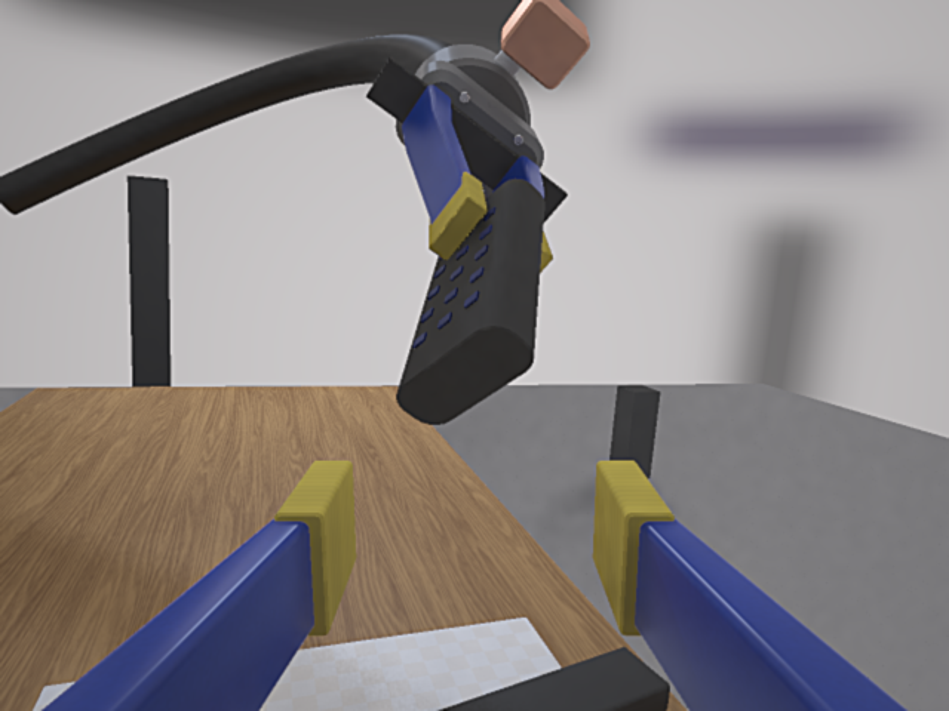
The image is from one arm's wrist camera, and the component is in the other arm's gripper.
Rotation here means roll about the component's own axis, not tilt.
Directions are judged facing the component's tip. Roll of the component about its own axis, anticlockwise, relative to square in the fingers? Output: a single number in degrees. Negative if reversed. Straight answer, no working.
-6
